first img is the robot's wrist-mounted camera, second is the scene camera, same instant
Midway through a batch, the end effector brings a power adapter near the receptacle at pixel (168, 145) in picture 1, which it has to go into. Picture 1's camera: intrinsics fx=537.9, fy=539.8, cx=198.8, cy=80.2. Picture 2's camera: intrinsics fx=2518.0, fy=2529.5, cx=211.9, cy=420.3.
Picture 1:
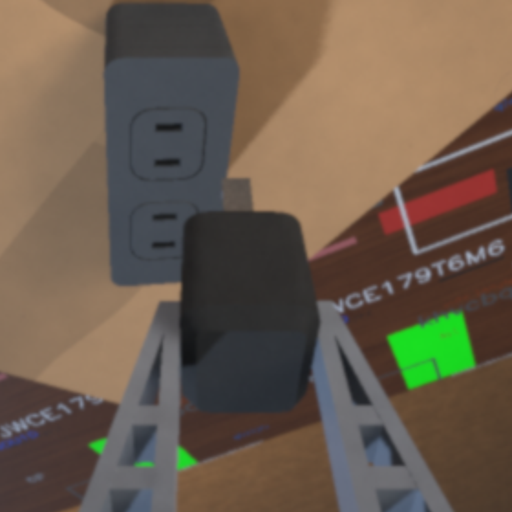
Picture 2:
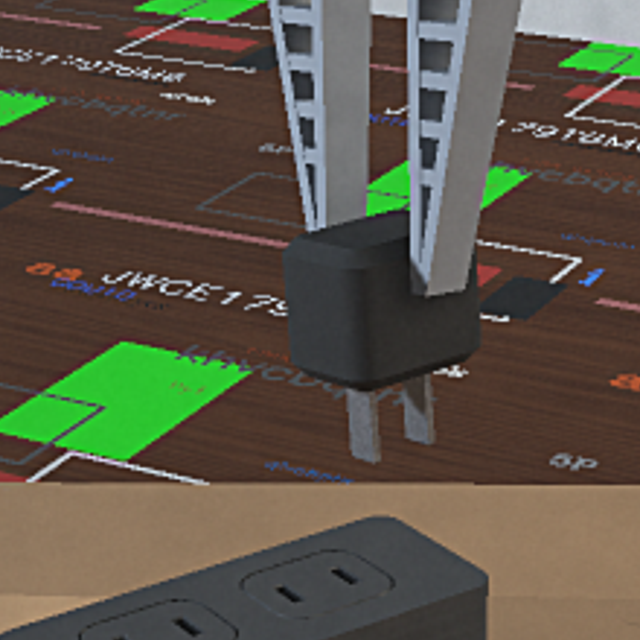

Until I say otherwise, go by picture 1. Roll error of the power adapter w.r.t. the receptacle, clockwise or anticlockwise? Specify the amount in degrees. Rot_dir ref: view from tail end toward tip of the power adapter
Anticlockwise, 3.8°
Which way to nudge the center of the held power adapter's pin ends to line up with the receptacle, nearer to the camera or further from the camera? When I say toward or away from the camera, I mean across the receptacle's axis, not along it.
Further
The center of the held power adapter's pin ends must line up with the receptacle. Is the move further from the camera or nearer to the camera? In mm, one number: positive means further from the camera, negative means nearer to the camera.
5.1
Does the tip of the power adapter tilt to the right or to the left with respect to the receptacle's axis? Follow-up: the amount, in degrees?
Right, 7.3°
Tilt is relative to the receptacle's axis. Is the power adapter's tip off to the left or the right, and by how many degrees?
The right, 7.3°
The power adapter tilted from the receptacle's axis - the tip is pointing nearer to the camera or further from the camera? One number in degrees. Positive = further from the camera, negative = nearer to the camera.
1.5
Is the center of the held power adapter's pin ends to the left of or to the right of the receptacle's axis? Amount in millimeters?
Right, 14.1 mm
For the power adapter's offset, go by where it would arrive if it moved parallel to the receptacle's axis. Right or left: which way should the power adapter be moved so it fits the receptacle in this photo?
left
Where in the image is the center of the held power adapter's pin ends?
(234, 199)
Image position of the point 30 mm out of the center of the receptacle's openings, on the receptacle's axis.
(178, 226)
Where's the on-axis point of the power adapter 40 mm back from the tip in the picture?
(247, 370)
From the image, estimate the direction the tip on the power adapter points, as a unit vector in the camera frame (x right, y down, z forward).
[0.00, -0.53, 0.85]
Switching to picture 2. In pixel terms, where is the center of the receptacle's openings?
(317, 583)
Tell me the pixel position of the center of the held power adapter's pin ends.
(393, 451)
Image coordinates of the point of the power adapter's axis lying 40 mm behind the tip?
(377, 233)
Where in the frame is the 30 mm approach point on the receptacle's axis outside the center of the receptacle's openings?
(316, 436)
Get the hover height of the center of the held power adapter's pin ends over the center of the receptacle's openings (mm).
29.8 mm
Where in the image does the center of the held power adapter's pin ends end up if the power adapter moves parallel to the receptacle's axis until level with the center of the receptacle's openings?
(392, 598)
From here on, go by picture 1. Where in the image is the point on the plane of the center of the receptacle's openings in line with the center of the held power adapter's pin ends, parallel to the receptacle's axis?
(214, 122)
